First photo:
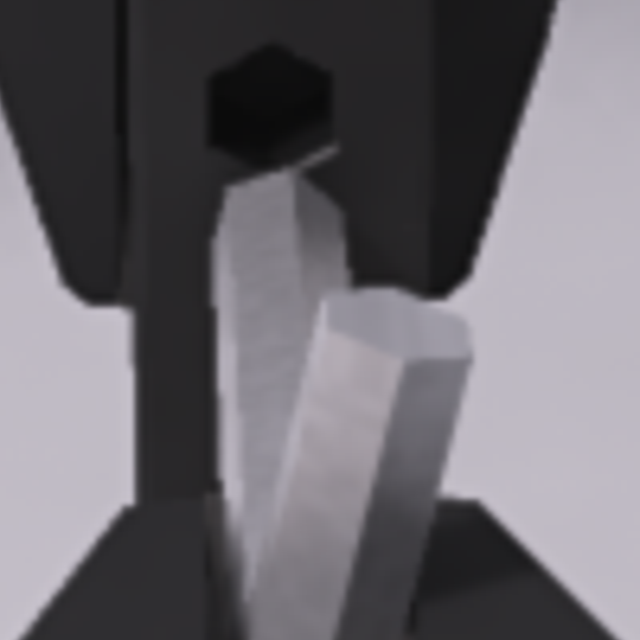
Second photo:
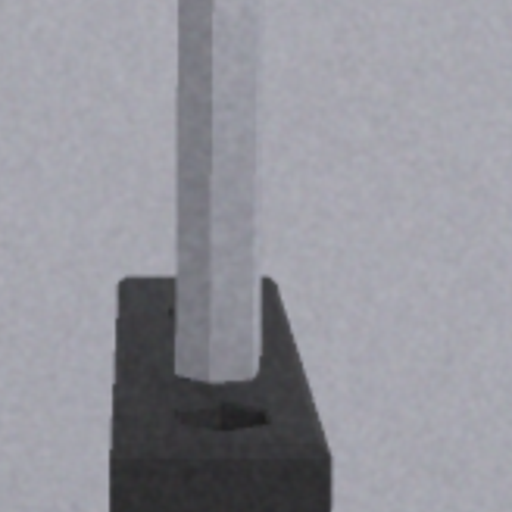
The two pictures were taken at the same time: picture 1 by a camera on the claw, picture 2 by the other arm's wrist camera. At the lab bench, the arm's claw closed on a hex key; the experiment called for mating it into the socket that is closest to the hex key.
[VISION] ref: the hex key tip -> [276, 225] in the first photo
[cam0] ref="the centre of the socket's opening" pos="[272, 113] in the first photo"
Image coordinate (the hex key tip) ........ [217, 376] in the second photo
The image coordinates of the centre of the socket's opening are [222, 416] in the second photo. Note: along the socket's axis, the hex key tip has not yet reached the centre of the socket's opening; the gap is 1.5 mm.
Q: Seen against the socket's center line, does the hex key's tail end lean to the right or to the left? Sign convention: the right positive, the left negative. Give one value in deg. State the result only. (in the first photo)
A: 0
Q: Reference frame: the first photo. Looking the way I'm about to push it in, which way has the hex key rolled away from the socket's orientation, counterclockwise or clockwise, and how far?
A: Clockwise, 13°.
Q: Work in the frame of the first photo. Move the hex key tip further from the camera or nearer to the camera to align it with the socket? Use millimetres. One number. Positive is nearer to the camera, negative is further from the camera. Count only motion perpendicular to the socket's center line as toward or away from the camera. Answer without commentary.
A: 5.3
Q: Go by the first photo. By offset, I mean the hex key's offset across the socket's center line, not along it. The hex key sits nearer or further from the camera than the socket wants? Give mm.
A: Further, 5.3 mm.
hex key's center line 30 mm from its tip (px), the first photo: [297, 509]
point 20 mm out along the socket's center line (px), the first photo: [286, 279]
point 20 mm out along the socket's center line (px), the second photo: [224, 137]
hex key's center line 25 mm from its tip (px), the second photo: [221, 36]
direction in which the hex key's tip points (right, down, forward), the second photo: [0.00, 0.98, 0.19]
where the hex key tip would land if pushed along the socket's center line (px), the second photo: [217, 395]
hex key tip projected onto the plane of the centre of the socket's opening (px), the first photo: [275, 213]
